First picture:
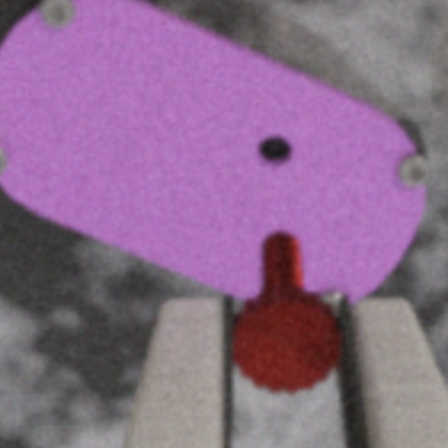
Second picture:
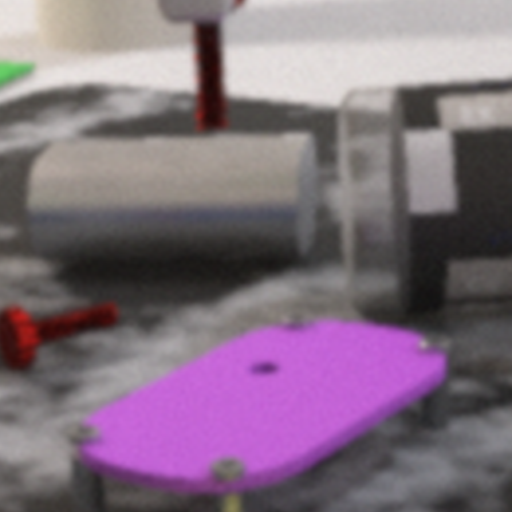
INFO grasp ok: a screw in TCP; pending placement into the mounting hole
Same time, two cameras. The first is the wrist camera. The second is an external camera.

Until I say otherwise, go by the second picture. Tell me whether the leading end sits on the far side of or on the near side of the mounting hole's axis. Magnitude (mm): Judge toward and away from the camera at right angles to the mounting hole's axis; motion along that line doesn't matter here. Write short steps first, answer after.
The second picture: leading end at (212, 126), mounting hole at (263, 368)
The first picture: leading end at (280, 247), mounting hole at (274, 151)
Let g be the gap along the axis, d the offset away from the second picture's camera, and s the offset to the right in the second picture
s ≈ -6.0 mm
In the second picture it looks 37.9 mm out along the axis: 0.94 g + 0.35 d = 37.9
In the first picture it looks 0.0 mm across the axis (right is positive): 1.0 d + 0.1 s = 0.0
Solving: g = 40.1 mm, d = 0.6 mm
Final answer: 0.6 mm to the far side
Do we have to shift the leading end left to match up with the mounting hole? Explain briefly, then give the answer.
Leading end at (212, 126), mounting hole at (263, 368)
Gap along the axis ≈ 40.3 mm
Pushed straight in, it lands at (226, 369)
Its miss has a component of 37.4 px left
Scale that way ≈ 6.24 px/mm
Offset = 37.4 / 6.24 = 6.0 mm
Final answer: no
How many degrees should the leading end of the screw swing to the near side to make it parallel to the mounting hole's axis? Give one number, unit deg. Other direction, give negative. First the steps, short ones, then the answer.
If it were straight, the screw would be seen about 77° from end-on
It's seen about 77° from end-on
Its back end leans 77 - 77 = 0°
Final answer: 0
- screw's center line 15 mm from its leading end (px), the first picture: (284, 313)
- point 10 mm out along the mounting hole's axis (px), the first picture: (276, 181)
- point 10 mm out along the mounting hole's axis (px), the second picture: (260, 309)
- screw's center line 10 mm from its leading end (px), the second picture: (209, 63)
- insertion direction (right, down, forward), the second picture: [0.10, 0.94, 0.33]
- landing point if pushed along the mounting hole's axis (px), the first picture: (272, 114)
